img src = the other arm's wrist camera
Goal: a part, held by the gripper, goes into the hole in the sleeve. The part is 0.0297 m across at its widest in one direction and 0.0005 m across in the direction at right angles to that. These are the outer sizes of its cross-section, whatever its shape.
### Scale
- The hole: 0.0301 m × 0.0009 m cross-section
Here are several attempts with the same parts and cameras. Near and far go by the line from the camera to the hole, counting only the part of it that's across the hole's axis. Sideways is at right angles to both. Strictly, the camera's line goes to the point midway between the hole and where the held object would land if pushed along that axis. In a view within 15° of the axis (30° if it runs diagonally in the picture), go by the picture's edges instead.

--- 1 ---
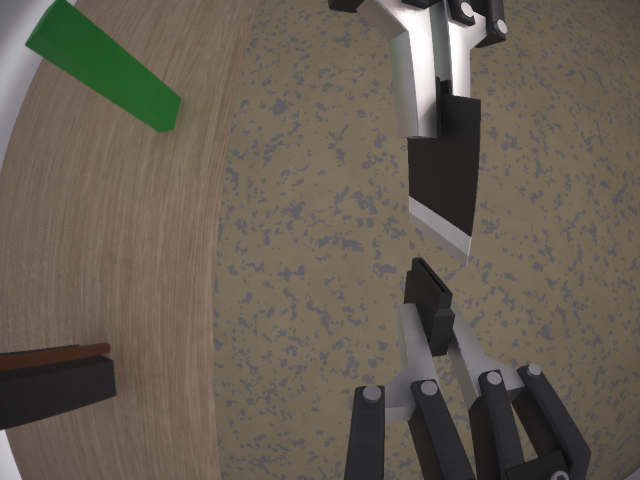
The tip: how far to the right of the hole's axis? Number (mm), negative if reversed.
+0.6

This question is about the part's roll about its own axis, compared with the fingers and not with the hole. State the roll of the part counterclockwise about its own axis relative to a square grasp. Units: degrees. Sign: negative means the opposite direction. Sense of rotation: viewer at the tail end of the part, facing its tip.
+1

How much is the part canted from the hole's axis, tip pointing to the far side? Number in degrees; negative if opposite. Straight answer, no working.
+18

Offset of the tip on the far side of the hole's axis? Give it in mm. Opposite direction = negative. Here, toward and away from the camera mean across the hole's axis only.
-8.4
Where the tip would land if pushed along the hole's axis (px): (430, 283)
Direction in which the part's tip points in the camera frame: [0.15, 0.83, 0.53]
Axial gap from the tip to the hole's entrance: 14.0 mm

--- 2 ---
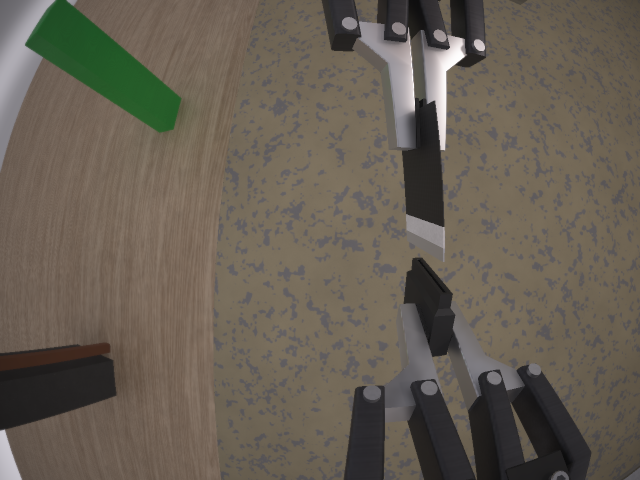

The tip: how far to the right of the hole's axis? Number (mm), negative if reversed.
-3.2

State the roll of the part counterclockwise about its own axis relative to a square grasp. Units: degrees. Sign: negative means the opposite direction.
0

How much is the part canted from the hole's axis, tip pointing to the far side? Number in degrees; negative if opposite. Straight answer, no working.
-2

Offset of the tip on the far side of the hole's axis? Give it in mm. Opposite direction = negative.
-5.1
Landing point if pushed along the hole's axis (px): (420, 278)
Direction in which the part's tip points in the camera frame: [0.09, 0.97, 0.21]
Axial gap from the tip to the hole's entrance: 10.0 mm

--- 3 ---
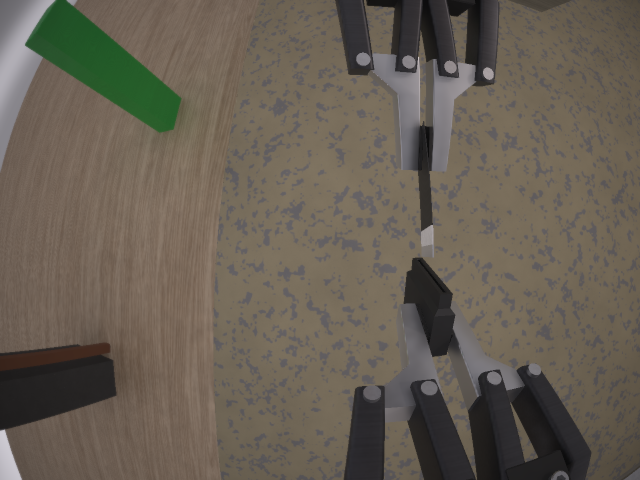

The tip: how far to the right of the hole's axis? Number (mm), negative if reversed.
-1.8

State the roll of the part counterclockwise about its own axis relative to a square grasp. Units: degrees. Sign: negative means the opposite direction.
-11

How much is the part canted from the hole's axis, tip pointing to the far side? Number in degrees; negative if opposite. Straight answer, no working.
-18

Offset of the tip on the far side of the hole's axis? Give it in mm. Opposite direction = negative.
+2.5
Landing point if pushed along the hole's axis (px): (425, 270)
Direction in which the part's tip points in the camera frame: [0.01, 1.00, -0.05]
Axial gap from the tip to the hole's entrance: 5.1 mm

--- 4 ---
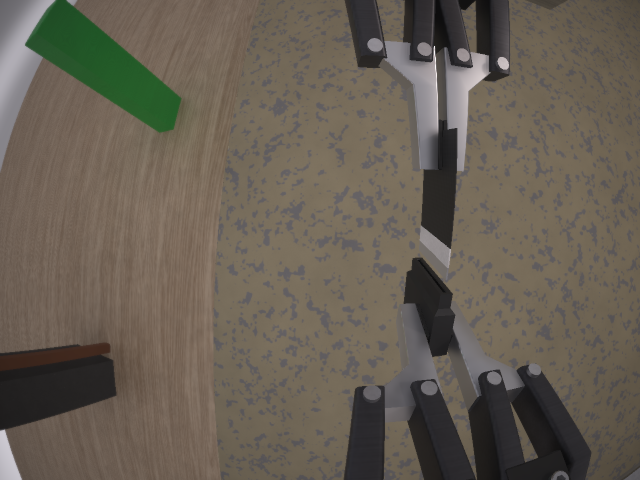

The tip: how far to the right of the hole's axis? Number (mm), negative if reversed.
0.0

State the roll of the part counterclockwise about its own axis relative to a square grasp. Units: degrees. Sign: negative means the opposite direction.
0

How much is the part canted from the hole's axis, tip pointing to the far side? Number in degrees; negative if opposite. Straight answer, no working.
0

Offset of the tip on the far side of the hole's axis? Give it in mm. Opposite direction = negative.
0.0
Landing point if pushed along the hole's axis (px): (430, 273)
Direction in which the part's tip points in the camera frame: [0.02, 0.96, 0.28]
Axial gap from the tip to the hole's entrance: 3.8 mm

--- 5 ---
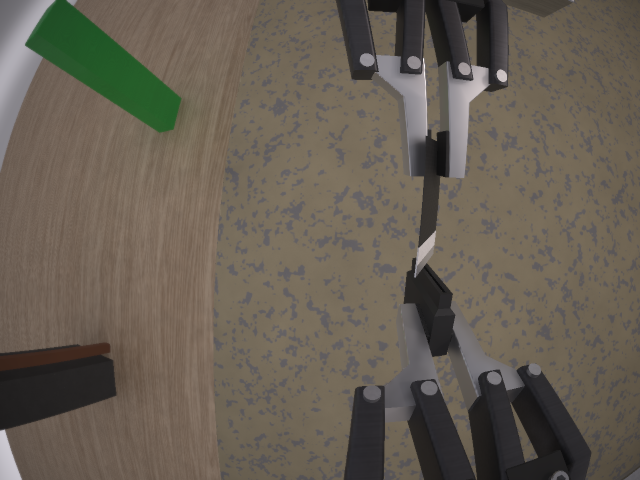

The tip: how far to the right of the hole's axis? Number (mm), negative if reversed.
-2.3

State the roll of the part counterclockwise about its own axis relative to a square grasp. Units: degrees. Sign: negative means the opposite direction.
-31

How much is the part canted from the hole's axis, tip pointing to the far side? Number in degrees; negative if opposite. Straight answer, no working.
-1

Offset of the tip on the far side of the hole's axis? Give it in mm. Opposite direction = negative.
+5.6
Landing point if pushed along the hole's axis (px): (424, 267)
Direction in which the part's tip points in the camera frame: [-0.02, 0.96, 0.26]
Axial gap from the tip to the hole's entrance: 1.2 mm

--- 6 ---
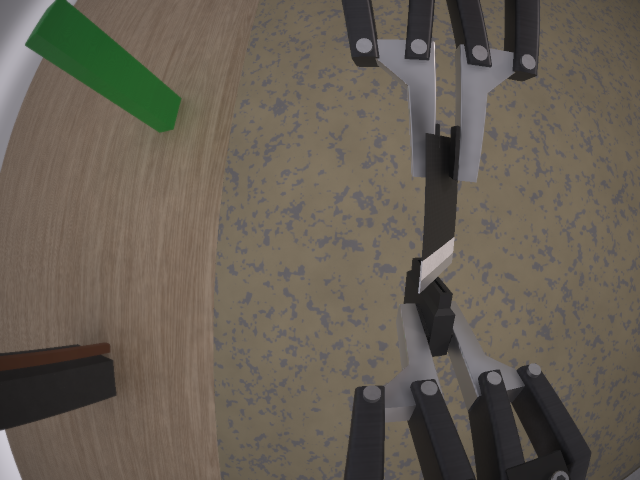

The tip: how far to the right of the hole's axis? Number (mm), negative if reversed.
+2.6

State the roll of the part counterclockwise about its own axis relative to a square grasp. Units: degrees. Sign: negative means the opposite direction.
-28

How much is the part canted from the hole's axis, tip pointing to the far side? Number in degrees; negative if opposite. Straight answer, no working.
+1

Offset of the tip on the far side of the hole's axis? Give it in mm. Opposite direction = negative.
-6.2
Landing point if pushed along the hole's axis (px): (436, 281)
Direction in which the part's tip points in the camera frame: [0.04, 0.96, 0.29]
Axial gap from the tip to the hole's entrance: 1.8 mm

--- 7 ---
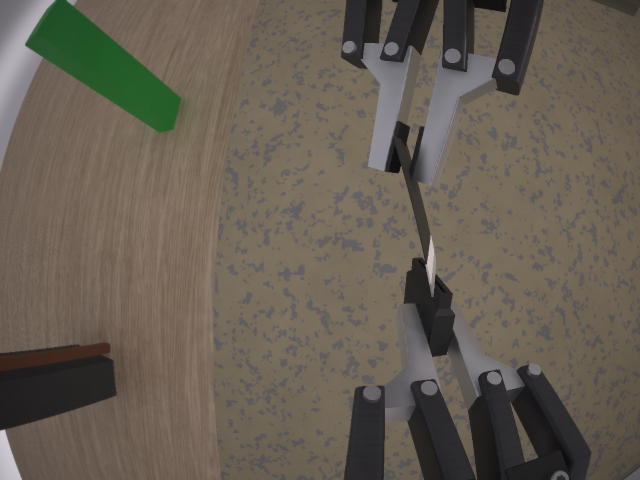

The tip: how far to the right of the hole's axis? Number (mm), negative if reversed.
+1.6

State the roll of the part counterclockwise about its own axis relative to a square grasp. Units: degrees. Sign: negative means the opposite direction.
+16

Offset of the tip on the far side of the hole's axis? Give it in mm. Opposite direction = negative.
-7.8
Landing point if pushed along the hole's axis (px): (433, 282)
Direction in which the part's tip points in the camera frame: [0.29, 0.94, 0.18]
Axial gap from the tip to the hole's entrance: 2.3 mm
